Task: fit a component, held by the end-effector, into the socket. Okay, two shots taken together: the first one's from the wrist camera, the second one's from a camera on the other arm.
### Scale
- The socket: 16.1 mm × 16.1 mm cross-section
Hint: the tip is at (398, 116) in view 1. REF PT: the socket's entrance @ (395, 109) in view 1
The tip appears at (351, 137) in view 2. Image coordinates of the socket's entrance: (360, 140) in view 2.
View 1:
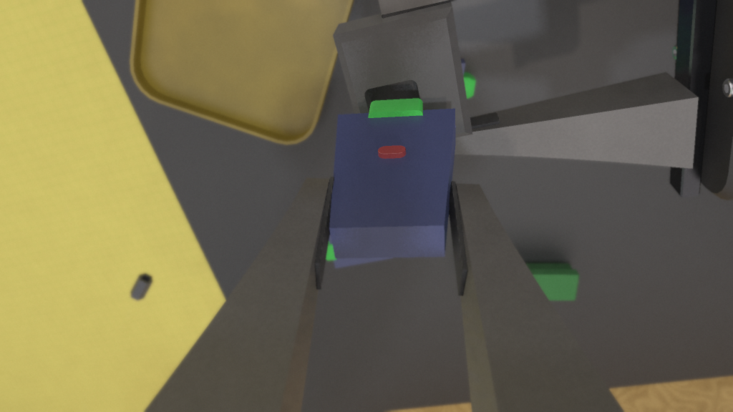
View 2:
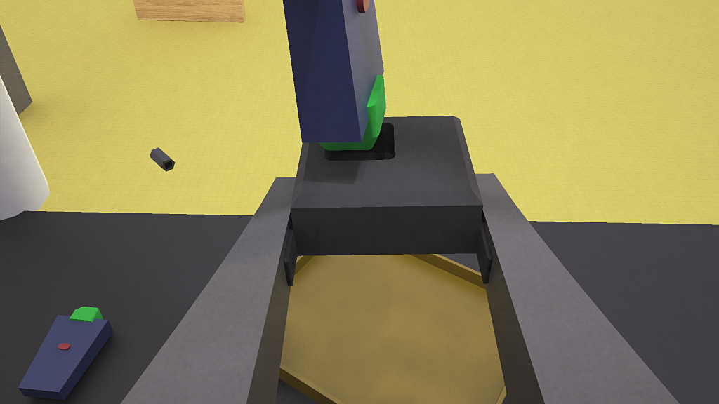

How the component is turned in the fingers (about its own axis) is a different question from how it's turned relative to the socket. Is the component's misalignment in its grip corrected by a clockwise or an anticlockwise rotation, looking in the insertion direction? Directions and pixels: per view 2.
Clockwise

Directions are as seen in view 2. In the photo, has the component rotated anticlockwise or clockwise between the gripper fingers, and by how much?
It has rotated 7° anticlockwise between the fingers.

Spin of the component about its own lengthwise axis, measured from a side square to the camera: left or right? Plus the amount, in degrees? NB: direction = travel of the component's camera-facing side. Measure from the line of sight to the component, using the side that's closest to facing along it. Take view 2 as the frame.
14 degrees left

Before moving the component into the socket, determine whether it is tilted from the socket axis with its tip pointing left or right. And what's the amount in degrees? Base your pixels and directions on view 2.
4 degrees right

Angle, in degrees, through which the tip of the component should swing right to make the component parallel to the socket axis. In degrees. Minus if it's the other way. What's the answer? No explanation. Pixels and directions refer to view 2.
-4

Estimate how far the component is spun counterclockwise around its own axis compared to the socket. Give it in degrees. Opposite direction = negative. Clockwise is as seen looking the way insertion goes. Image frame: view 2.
-9

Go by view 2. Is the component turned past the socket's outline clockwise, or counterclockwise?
clockwise

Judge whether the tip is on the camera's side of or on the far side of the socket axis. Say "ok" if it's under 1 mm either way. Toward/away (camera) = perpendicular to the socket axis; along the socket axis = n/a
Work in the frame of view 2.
ok

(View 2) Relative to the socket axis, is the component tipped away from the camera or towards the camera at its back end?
Away

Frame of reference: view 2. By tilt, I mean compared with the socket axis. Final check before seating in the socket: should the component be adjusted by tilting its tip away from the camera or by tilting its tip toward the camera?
It should be adjusted by tilting its tip 2° away from the camera.
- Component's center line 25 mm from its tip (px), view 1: (394, 159)
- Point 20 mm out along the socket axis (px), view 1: (392, 137)
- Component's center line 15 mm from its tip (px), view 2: (343, 76)
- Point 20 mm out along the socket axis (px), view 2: (357, 59)
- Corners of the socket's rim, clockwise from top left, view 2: (328, 123), (393, 122), (396, 159), (323, 160)
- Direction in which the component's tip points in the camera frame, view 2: [0.11, 0.79, 0.60]
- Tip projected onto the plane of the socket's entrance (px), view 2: (352, 142)
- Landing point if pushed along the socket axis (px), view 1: (398, 114)

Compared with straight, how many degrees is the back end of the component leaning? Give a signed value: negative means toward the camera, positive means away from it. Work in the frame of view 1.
+5°

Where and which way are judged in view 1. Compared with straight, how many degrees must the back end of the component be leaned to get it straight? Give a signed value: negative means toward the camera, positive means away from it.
-5°
